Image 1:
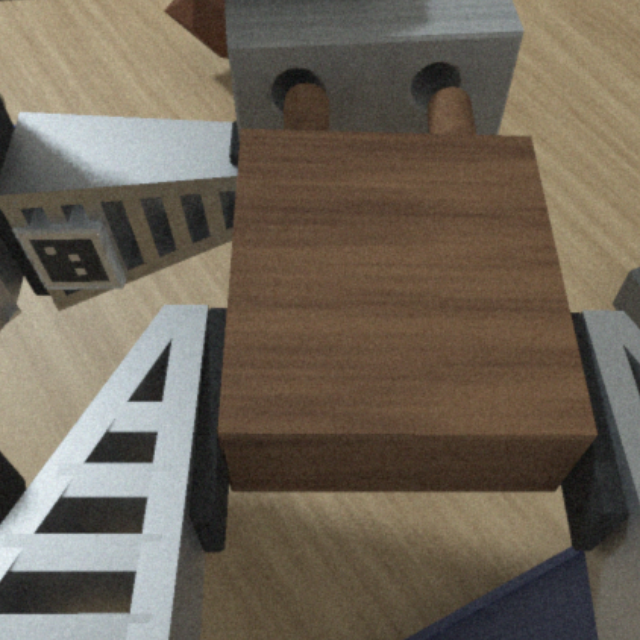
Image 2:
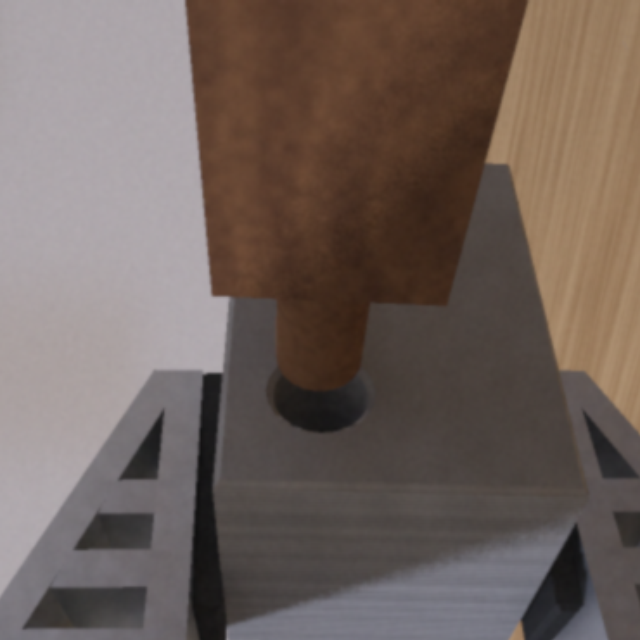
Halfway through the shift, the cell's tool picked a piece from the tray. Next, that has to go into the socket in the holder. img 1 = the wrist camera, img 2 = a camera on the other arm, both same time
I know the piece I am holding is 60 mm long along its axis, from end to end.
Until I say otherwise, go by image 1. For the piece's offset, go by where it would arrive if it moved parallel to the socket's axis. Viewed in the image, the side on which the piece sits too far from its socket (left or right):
Right

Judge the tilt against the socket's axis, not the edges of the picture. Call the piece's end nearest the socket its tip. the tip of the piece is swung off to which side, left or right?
right

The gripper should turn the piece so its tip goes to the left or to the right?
So the tip goes to the left.

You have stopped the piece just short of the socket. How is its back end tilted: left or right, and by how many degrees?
Left, 5°
